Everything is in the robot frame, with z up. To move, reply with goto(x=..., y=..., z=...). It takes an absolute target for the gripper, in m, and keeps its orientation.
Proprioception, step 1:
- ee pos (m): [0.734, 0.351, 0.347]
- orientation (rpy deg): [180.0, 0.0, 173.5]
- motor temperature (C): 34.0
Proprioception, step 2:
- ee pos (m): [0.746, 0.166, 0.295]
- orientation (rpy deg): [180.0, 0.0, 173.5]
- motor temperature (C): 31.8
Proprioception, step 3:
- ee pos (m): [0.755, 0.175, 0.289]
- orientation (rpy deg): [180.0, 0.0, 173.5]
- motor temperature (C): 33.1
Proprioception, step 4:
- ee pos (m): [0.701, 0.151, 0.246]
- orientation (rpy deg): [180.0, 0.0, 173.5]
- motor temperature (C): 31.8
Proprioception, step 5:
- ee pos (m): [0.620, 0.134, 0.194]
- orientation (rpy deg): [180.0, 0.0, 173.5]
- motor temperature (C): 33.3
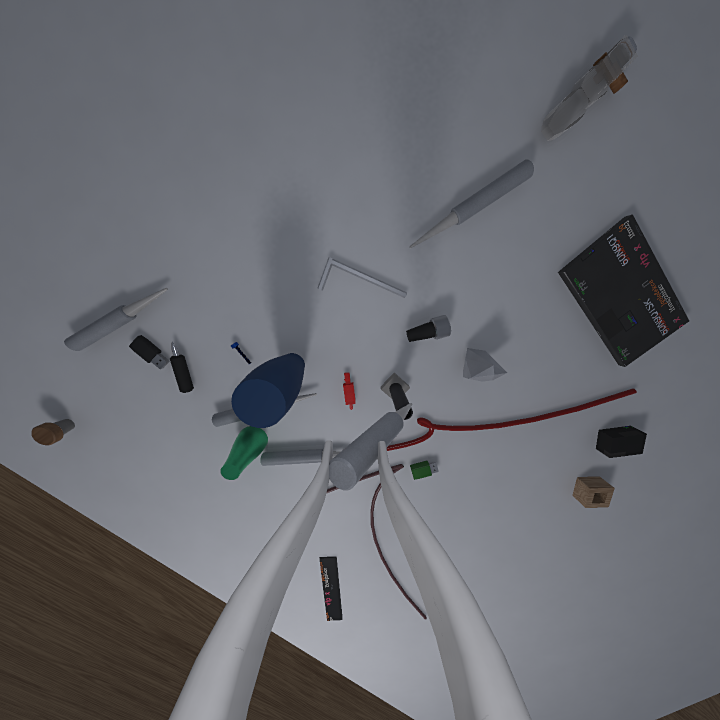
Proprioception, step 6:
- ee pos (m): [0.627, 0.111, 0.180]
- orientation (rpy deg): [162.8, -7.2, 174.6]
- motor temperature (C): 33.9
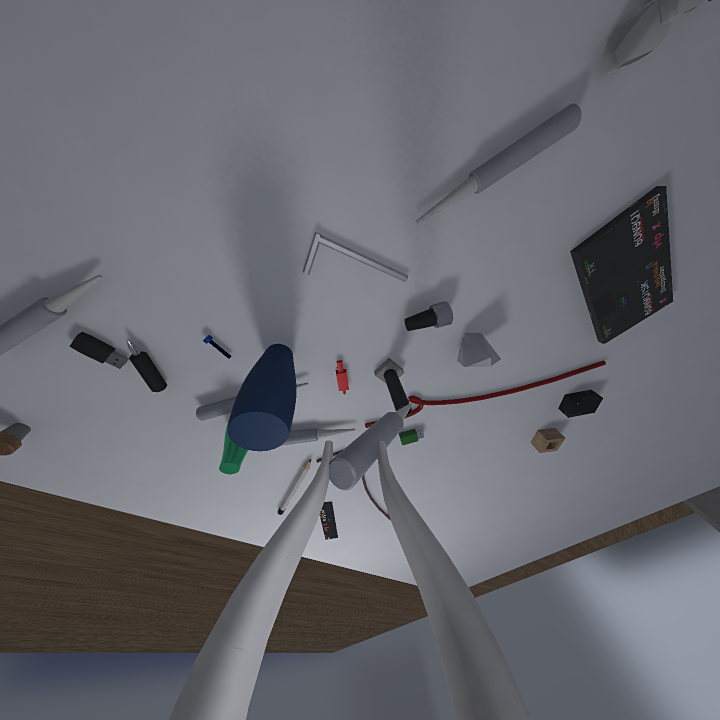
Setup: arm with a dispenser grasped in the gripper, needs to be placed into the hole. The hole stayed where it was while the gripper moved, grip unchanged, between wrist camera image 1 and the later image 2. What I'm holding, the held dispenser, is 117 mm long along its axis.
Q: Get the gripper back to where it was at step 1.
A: goto(x=0.734, y=0.351, z=0.347)
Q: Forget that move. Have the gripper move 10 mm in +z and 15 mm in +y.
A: goto(x=0.627, y=0.126, z=0.190)
